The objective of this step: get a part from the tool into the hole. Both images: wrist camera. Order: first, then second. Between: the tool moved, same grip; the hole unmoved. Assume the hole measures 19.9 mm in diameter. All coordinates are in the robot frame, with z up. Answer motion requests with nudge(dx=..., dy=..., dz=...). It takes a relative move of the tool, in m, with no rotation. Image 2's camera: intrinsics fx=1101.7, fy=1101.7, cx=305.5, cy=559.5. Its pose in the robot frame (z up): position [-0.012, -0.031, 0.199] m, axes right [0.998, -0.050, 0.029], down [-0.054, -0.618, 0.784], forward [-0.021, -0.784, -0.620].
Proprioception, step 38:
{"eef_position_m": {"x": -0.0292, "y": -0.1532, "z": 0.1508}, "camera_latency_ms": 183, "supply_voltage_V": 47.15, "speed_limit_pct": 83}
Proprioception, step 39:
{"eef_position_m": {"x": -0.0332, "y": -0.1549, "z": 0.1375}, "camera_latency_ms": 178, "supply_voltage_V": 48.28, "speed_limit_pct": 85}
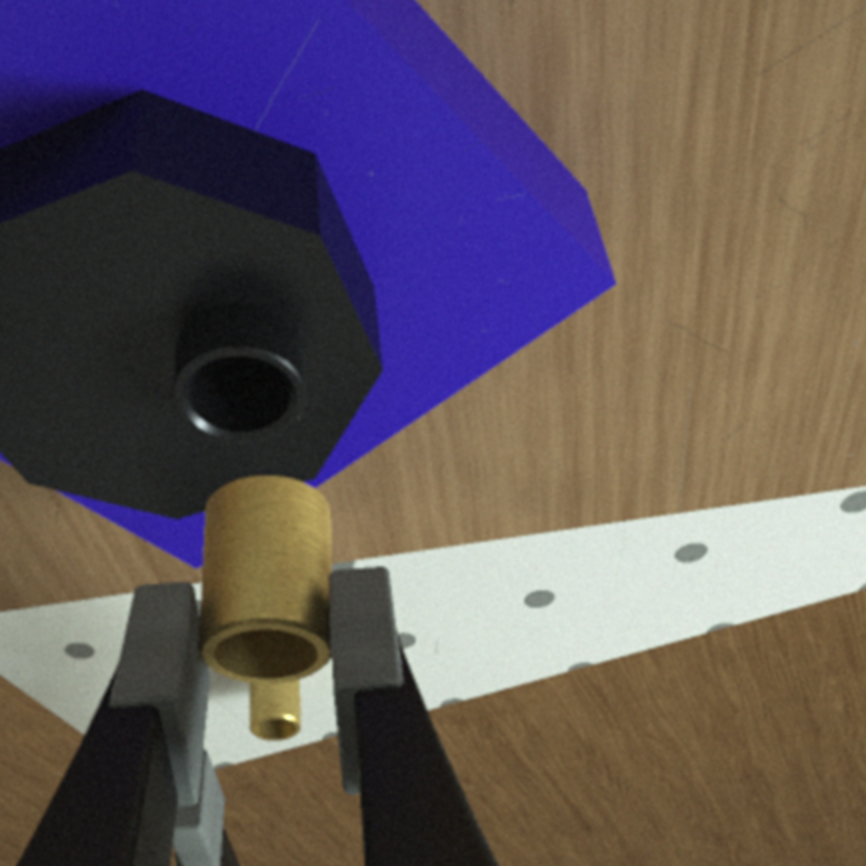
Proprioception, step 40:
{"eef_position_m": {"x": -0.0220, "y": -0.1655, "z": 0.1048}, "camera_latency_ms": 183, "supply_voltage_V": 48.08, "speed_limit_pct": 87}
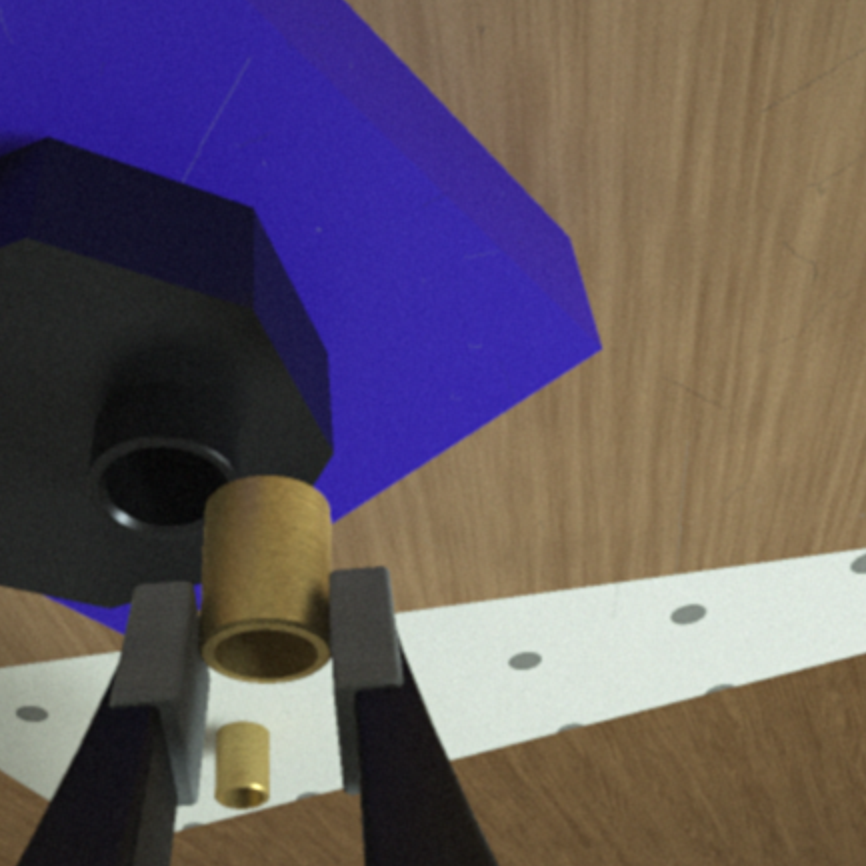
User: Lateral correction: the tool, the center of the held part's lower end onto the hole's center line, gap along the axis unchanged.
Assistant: nudge(dx=-0.0175, dy=-0.0051, dz=0.0000)
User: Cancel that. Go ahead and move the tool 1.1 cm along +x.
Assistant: nudge(dx=0.0110, dy=0.0000, dz=0.0000)
